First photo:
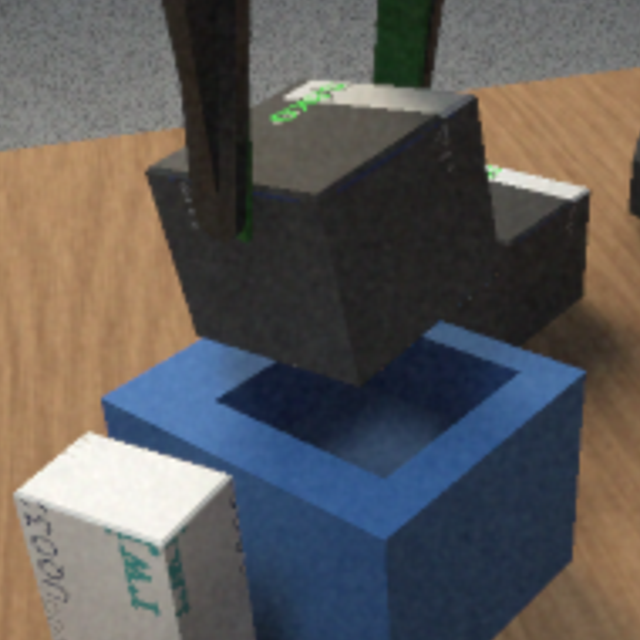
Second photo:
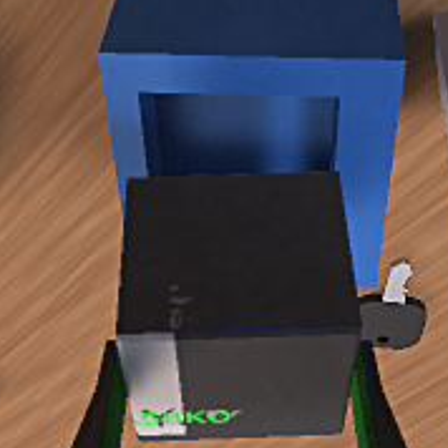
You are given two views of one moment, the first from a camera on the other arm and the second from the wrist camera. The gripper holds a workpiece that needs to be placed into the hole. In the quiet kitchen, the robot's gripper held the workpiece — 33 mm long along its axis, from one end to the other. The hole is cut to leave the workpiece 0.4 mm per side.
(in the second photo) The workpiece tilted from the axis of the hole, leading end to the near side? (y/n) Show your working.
If it were straight, the workpiece would be seen about 48° from end-on
It's seen about 54° from end-on
Its back end leans 54 - 48 = 6° to the far side, so its leading end points to the near side
Final answer: yes

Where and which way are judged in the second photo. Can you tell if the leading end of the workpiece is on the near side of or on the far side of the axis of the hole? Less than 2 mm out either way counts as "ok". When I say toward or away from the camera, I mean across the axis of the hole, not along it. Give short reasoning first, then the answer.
The second photo: leading end at [234, 233], hole at [239, 167]
The first photo: leading end at [348, 307], hole at [367, 386]
Let g be the gap along the axis, d the offset away from the second photo's camera, and s the offset to the right in the second photo
s ≈ 0.1 mm
In the second photo it looks 12.9 mm out along the axis: 0.7 g + 0.72 d = 12.9
In the first photo it looks -2.6 mm across the axis (right is positive): -0.7 d - 0.71 s = -2.6
Solving: g = 14.7 mm, d = 3.6 mm
Final answer: far side

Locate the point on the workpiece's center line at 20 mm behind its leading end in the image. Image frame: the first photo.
[324, 203]

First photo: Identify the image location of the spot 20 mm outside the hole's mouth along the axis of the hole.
[362, 287]

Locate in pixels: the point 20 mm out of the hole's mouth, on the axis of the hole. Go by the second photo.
[233, 241]

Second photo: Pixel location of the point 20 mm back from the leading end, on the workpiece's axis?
[237, 324]

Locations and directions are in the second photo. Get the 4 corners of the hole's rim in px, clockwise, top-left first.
[137, 92], [340, 97], [329, 234], [153, 228]

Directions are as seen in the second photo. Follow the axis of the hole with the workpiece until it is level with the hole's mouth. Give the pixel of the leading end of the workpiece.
[239, 180]

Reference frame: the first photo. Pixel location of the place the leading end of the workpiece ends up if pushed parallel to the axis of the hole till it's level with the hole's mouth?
[352, 379]
